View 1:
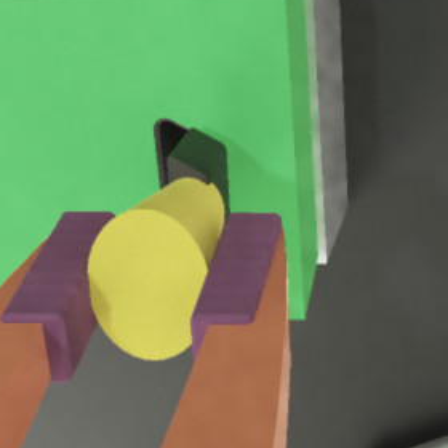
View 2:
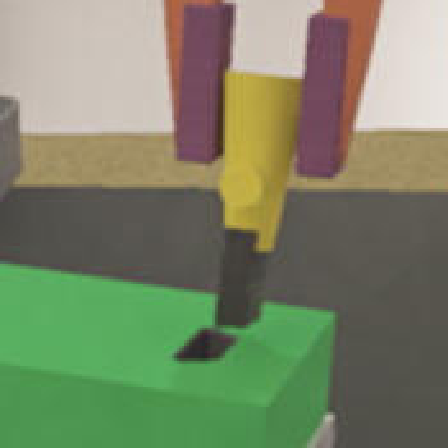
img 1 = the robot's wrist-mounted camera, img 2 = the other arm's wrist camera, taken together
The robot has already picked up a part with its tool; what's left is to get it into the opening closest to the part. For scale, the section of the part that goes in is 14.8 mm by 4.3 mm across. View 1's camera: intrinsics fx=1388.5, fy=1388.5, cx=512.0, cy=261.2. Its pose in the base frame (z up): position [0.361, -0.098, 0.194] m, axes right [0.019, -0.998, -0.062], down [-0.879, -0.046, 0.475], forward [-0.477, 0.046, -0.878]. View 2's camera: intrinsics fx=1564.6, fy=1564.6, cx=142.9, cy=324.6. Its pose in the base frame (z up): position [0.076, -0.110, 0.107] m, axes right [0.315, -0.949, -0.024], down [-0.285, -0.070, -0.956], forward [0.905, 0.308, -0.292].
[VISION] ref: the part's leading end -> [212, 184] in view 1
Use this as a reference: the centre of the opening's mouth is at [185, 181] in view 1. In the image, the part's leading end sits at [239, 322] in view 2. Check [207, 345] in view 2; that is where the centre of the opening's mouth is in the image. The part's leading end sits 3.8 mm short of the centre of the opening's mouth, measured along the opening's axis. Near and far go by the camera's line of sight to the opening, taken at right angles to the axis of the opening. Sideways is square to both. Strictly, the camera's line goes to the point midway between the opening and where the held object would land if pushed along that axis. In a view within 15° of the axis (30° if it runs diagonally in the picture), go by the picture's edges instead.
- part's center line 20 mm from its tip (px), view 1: [180, 235]
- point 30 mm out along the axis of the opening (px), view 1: [133, 300]
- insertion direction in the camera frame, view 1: [-0.02, -0.48, 0.88]
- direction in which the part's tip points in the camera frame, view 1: [-0.03, -0.34, 0.94]
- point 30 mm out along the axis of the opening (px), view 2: [221, 143]
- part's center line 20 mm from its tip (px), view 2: [255, 185]
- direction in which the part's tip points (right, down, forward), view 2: [-0.11, 0.98, 0.17]
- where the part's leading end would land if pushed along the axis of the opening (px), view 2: [237, 346]
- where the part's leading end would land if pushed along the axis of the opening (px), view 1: [217, 171]
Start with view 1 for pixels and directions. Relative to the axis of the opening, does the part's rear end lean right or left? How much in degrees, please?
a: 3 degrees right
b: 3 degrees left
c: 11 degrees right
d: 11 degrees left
b
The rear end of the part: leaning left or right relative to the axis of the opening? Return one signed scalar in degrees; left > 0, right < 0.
3
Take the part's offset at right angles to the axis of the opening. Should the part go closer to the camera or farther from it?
Farther
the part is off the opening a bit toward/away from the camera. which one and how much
toward, 3.0 mm
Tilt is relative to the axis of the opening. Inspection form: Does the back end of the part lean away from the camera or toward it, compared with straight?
The back end leans 8° toward the camera.
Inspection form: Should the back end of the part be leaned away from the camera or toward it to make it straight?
The back end should be leaned 8° away from the camera.
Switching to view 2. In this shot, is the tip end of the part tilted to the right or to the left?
It's tilted to the left.
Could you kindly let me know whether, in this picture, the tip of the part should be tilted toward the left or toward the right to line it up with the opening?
The tip should be tilted toward the right.
